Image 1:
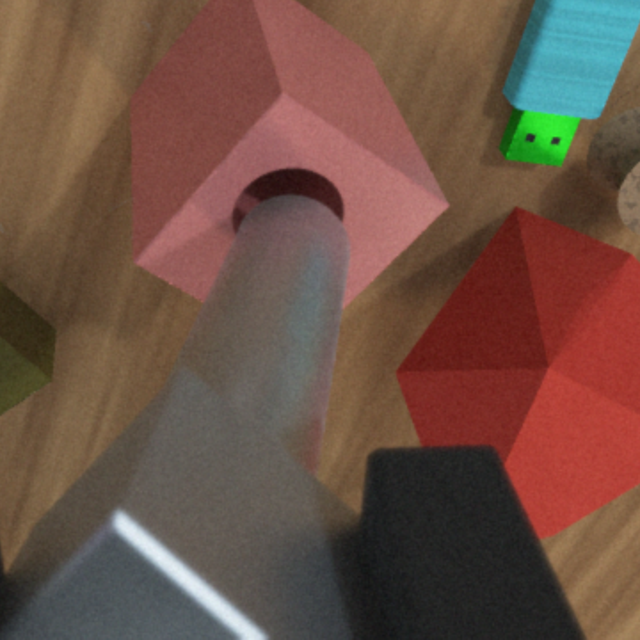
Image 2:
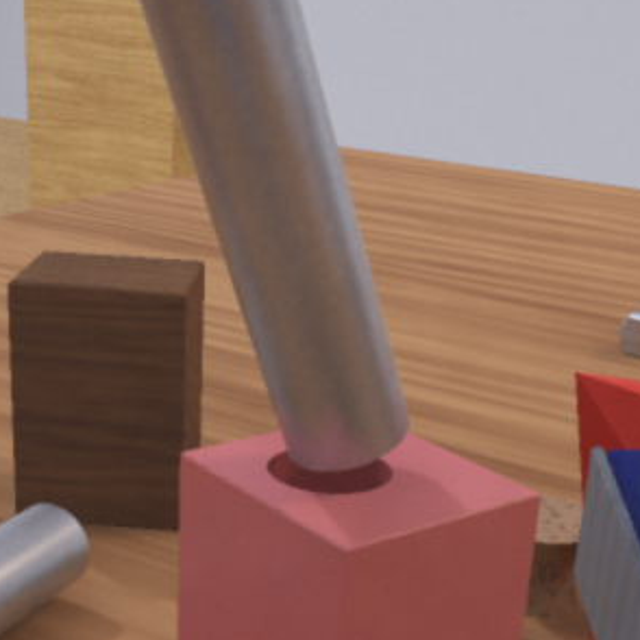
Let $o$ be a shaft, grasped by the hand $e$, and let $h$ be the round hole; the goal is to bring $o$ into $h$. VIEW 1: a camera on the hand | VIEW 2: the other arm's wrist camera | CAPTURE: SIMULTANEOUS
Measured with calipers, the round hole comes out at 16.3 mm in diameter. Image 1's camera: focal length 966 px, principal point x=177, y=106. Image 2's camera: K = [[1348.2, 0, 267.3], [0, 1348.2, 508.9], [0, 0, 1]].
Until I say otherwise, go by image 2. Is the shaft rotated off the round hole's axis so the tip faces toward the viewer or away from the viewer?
away

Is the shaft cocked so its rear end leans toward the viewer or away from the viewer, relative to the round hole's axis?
toward
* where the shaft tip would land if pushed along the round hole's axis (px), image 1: x=287, y=227

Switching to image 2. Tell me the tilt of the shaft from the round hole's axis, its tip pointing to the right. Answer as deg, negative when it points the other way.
17

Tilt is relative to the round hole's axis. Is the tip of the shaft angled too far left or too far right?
Too far right

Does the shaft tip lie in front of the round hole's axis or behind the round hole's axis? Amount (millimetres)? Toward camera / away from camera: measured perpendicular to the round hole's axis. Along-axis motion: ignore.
0 mm
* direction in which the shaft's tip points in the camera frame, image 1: [0.23, -0.23, 0.95]
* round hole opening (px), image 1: x=288, y=216
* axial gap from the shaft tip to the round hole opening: 5 mm
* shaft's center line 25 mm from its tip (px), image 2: x=296, y=258
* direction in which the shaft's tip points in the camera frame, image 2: [0.27, 0.79, 0.55]
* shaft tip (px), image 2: x=348, y=433
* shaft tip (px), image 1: x=292, y=249
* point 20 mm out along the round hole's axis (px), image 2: x=339, y=318
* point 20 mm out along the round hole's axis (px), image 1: x=312, y=306
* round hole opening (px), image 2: x=329, y=469
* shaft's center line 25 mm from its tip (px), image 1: x=268, y=328

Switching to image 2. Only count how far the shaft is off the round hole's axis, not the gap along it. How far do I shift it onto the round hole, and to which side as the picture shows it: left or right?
2 mm to the left
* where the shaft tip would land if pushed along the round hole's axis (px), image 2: x=345, y=471
